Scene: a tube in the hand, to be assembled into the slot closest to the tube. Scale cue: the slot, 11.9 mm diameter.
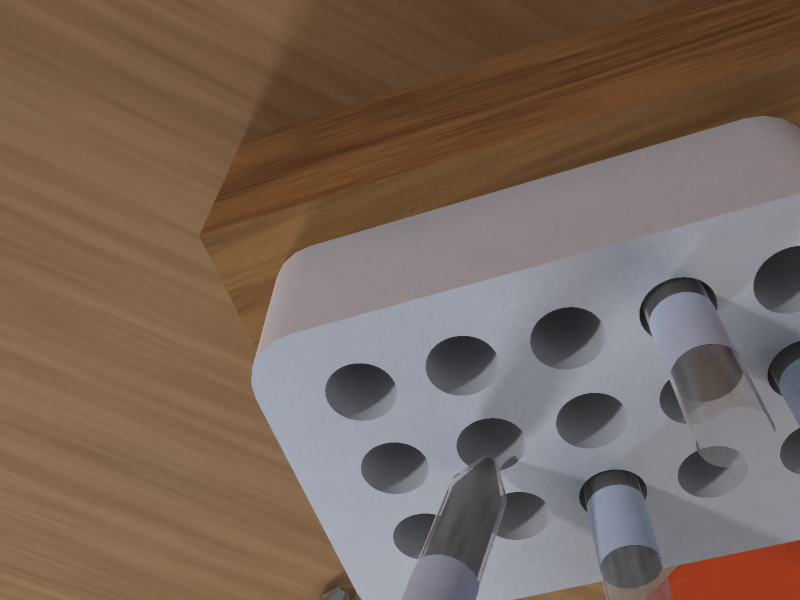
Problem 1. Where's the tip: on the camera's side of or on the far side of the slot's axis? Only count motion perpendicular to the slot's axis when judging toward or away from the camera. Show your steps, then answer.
Tip at (490, 459), slot at (491, 445)
Gap along the axis ≈ 0.5 mm
Pushed straight in, it lands at (489, 457)
Its miss has a component of 12.0 px away from the camera
Scale that way ≈ 4.45 px/mm
Offset = 12.0 / 4.45 = 2.7 mm
=> Far side
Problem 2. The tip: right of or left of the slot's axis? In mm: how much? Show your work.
Tip at (490, 459), slot at (491, 445)
Gap along the axis ≈ 0.5 mm
Pushed straight in, it lands at (489, 457)
Its miss has a component of 2.6 px left
Scale that way ≈ 5.83 px/mm
Offset = 2.6 / 5.83 = 0.4 mm
=> Left, 0.4 mm
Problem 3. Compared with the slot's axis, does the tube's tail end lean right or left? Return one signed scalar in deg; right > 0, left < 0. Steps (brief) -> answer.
Tip at (490, 459)
20 mm back along its center line: (459, 542)
If it were straight, that would be at (498, 546)
The difference has a component of 38.2 px left
At about 6.49 px/mm, that's 38.2 / 6.49 = 5.9 mm
Its tail end leans asin(5.9 / 20) = 17° that way, so its tip points right
=> -17
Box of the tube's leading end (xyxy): [483, 453, 497, 465]
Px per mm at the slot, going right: 5.9
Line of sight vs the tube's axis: 43°
